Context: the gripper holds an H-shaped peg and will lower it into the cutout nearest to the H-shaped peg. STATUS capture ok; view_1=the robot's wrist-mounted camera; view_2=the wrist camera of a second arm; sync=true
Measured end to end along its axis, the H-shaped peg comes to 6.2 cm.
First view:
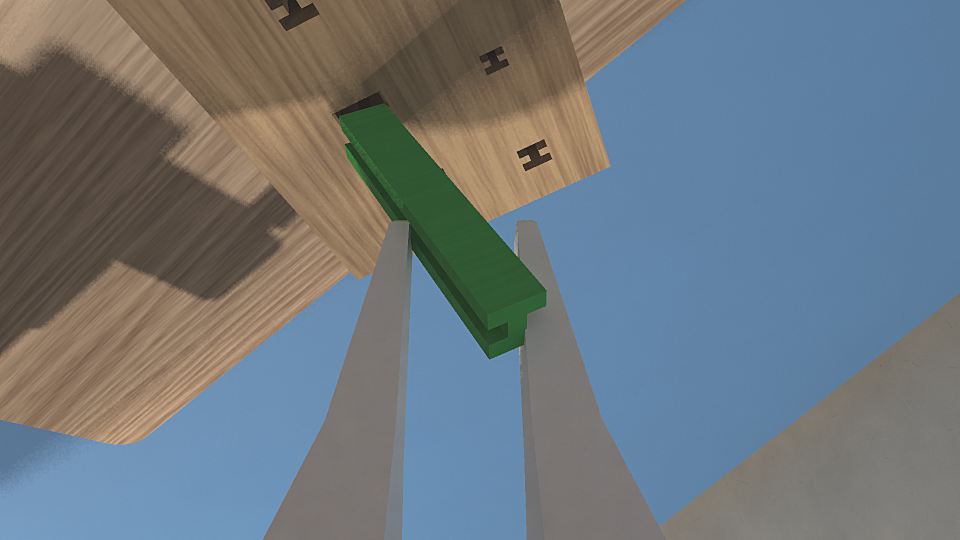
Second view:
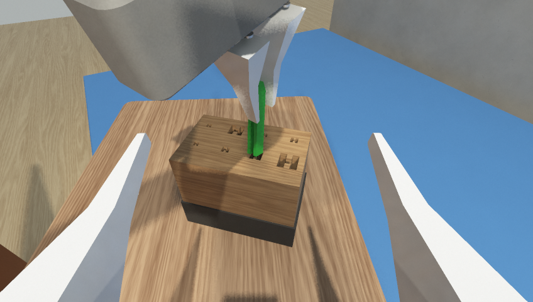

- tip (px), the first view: (365, 130)
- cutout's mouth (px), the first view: (368, 121)
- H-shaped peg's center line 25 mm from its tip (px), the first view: (415, 194)
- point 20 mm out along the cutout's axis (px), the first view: (383, 186)
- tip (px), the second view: (255, 152)
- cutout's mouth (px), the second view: (256, 155)
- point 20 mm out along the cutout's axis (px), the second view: (255, 137)
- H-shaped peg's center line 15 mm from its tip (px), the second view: (255, 137)
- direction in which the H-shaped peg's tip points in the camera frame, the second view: [-0.05, 0.89, 0.46]
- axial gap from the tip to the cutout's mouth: 3 mm
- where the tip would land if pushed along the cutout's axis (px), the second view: (255, 155)
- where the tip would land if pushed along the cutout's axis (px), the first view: (363, 121)
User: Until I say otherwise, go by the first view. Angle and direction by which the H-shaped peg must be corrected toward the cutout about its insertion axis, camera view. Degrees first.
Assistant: 21° counterclockwise
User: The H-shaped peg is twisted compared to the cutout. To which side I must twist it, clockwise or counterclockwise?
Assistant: Counterclockwise
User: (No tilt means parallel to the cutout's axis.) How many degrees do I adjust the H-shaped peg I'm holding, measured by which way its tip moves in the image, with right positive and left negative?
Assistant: 14°
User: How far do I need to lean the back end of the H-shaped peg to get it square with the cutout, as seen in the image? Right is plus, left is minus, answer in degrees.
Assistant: -14°
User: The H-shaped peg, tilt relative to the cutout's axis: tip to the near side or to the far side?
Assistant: far side
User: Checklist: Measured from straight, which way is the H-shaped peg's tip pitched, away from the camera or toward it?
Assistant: The tip is pitched 6° away from the camera.
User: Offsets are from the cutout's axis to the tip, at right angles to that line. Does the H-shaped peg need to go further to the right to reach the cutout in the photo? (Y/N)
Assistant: Y
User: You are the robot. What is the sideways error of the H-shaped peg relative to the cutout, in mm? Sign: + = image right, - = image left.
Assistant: -1 mm
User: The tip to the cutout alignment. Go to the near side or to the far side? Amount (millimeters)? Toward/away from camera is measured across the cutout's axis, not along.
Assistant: 0 mm
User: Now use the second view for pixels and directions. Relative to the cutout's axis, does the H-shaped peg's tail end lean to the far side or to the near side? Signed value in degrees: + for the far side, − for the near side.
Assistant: +15
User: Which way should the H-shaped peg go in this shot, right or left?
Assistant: It should go right.
